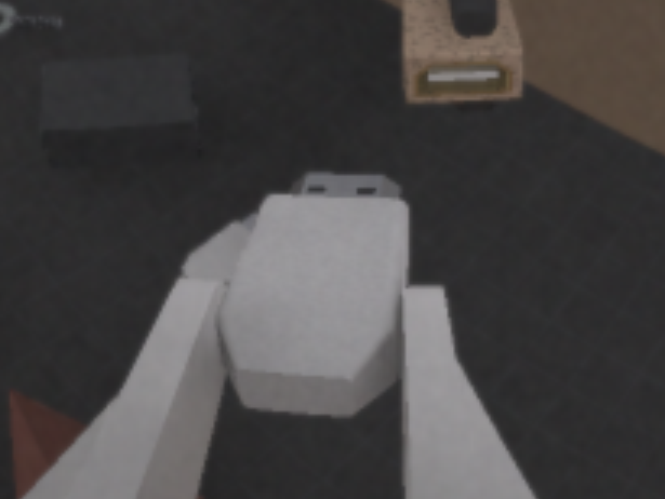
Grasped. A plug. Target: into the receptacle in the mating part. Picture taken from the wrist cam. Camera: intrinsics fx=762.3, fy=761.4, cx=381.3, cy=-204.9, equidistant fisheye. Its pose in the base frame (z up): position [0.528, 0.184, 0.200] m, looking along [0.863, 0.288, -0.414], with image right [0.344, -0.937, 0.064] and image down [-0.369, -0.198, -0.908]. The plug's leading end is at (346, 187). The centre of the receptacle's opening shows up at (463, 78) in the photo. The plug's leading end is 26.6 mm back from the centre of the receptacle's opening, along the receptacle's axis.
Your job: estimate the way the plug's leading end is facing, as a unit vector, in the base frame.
[0.90, 0.22, -0.37]
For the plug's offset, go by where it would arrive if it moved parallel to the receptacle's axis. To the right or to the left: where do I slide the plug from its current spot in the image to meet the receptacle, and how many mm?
To the right, 16.5 mm
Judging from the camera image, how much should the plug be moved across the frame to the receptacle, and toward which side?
16.5 mm toward the right
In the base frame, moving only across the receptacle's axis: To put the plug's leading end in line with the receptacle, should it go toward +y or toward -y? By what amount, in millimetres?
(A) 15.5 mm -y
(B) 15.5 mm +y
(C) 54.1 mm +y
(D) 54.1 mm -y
A
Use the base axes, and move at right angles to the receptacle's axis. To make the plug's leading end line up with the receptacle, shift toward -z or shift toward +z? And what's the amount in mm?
+z, 2.2 mm
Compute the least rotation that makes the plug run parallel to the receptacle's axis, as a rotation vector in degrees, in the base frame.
[3, -7, 3]
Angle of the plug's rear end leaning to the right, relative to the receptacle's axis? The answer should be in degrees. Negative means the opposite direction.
-2
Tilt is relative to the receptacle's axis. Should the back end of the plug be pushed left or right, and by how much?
Right, 2°
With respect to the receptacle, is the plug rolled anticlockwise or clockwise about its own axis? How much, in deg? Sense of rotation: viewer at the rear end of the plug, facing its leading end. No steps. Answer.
0°
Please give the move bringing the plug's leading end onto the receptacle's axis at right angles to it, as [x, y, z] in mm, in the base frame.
[5.3, -15.5, 2.2]
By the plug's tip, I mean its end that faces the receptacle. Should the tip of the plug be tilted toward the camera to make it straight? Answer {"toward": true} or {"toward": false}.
{"toward": true}
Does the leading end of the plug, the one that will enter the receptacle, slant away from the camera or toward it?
away
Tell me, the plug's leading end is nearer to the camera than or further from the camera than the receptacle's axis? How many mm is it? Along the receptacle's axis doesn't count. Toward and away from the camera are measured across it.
Further, 0.8 mm
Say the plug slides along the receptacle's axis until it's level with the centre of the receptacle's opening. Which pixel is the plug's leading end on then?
(359, 82)
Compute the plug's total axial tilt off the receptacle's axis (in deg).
8°
